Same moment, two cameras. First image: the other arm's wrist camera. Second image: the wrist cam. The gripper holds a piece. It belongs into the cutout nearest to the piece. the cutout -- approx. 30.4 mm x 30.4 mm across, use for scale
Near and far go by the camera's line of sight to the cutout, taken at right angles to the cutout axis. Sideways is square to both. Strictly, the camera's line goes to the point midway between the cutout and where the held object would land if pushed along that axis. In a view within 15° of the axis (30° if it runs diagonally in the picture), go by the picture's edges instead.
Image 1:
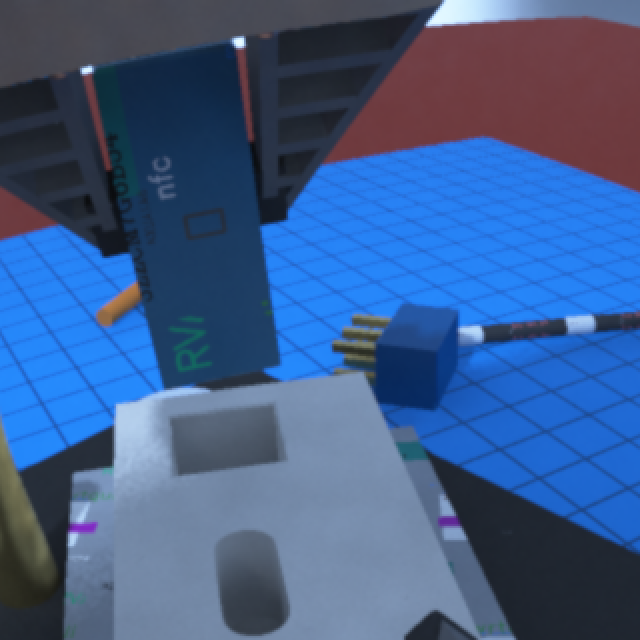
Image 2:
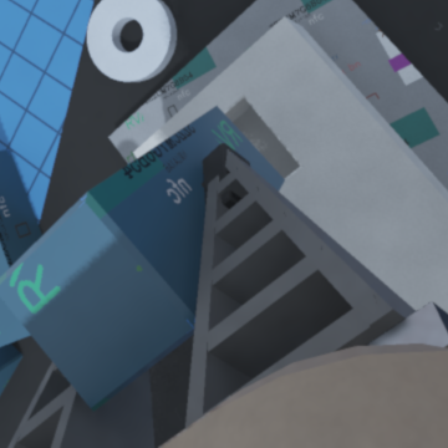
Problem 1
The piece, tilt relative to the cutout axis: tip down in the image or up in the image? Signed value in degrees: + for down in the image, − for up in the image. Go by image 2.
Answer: -9

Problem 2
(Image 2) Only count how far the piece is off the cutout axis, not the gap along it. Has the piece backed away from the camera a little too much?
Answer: No

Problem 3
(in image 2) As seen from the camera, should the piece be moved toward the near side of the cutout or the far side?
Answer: far
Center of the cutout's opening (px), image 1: [225, 437]
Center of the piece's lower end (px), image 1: [216, 347]
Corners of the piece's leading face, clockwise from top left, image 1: [161, 330], [260, 308], [277, 366], [168, 390]
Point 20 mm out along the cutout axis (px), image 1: [218, 372]
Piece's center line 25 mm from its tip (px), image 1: [200, 264]
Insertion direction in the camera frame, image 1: [0.00, 0.82, 0.57]
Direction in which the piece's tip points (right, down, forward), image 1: [0.04, 0.72, 0.69]
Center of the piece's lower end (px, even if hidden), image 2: [217, 172]
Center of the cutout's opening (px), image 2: [238, 158]
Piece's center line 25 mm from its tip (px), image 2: [191, 198]
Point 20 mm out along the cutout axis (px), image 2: [221, 165]
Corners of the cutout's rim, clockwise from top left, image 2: [181, 151], [243, 97], [300, 166], [233, 219]
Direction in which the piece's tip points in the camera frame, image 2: [0.33, -0.15, 0.93]
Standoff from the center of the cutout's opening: 28 mm
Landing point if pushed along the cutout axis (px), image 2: [242, 161]
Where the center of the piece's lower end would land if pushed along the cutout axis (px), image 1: [227, 440]

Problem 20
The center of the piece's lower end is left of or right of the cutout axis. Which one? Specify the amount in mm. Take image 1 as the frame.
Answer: 0 mm

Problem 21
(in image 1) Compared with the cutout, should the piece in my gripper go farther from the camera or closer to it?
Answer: It should go farther from the camera.

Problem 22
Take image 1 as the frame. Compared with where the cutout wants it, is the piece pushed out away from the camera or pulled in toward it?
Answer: Pulled in
